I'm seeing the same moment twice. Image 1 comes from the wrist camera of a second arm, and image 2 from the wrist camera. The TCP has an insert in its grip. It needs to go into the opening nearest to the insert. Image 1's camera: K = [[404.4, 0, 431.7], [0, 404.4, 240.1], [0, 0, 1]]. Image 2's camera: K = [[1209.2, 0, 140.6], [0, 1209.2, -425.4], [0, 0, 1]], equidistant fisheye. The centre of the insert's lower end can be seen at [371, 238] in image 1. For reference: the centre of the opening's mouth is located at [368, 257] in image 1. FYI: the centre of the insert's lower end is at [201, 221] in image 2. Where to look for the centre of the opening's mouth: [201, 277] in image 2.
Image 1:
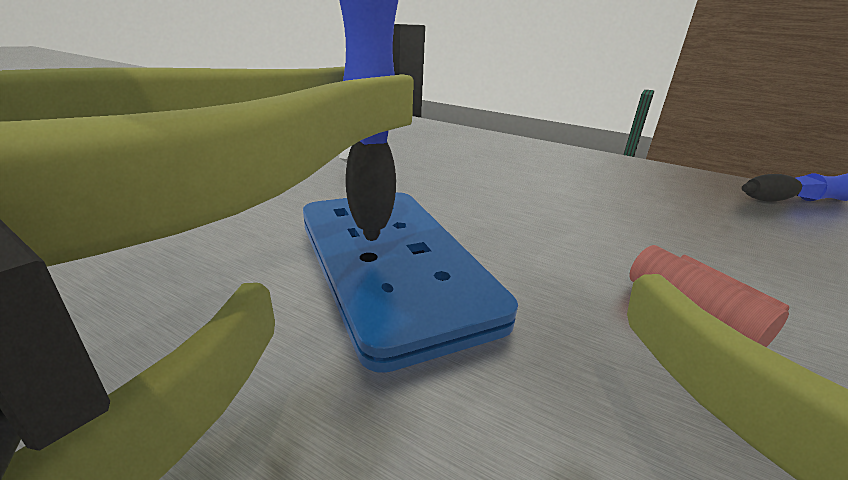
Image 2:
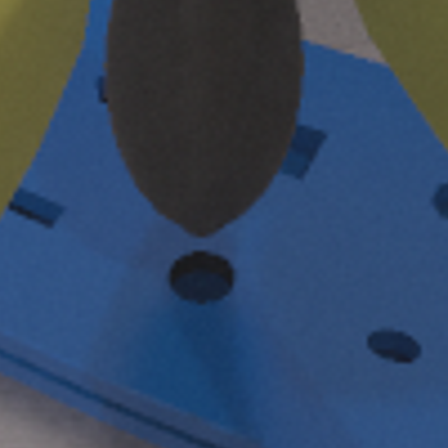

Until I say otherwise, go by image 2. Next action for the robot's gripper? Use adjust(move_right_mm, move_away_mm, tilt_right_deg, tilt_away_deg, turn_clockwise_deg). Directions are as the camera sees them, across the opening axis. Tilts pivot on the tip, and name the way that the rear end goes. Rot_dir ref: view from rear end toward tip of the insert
adjust(0.2, -2.2, 1, -1, 0)
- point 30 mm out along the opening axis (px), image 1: [367, 190]
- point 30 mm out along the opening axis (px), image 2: [208, 106]
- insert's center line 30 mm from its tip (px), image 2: [204, 30]
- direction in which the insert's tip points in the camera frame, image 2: [0.02, 0.93, 0.36]
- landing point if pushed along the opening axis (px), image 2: [200, 262]
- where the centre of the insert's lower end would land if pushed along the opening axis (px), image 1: [372, 255]
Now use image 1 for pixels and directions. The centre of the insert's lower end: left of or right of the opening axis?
right
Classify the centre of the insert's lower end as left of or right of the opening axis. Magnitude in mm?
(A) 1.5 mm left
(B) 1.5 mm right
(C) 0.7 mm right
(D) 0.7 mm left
B
